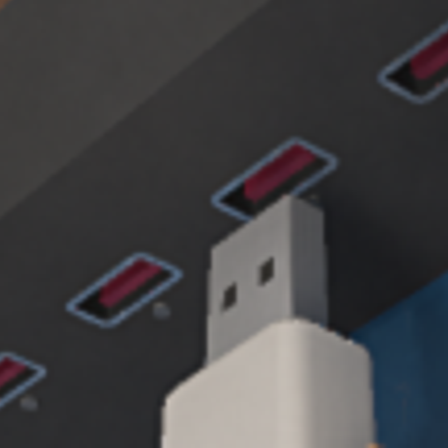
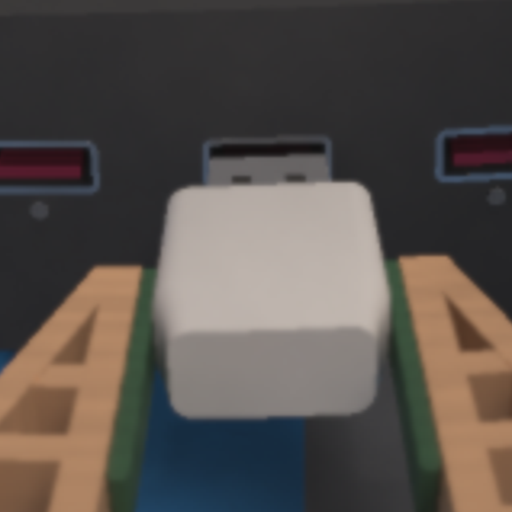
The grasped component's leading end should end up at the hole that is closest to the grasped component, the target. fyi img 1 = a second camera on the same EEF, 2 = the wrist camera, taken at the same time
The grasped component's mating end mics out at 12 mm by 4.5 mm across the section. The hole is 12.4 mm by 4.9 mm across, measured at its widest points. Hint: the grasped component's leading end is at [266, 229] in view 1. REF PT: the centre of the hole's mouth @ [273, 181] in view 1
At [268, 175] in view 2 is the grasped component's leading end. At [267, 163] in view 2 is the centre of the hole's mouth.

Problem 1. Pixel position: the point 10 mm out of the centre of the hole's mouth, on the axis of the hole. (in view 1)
[274, 290]
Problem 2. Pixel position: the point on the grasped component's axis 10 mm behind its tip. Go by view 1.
[266, 347]
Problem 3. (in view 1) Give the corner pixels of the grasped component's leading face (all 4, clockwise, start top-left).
[210, 248], [288, 190], [324, 209], [245, 265]
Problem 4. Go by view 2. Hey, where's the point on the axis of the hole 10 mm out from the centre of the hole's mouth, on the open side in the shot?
[268, 205]
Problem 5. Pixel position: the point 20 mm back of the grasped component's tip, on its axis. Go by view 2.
[270, 270]
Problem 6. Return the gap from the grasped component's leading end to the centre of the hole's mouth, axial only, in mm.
5.0 mm
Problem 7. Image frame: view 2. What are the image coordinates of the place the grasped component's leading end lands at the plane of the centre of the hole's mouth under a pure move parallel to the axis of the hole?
[267, 155]
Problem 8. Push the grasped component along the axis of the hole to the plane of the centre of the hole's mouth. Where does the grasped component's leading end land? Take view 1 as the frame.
[266, 177]
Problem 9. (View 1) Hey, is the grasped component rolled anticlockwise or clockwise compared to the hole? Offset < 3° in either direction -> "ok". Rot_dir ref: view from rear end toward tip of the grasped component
ok
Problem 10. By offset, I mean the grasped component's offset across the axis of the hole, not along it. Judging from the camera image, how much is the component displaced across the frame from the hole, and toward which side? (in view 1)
0.7 mm toward the left
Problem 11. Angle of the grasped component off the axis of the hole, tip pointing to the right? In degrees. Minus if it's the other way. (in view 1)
0
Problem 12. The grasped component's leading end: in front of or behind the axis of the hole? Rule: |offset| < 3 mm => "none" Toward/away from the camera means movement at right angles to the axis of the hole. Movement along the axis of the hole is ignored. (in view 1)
none
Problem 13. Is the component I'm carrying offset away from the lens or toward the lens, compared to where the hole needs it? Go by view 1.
It's offset toward the lens.
